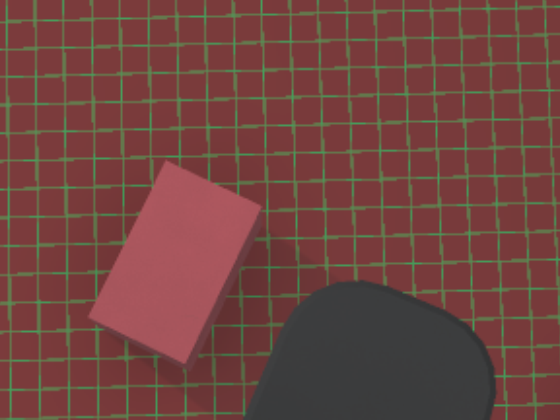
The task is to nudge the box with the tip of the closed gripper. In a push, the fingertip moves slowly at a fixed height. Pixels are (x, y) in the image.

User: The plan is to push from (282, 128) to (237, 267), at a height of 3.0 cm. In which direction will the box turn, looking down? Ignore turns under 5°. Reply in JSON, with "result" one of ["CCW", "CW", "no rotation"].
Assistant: {"result": "CW"}
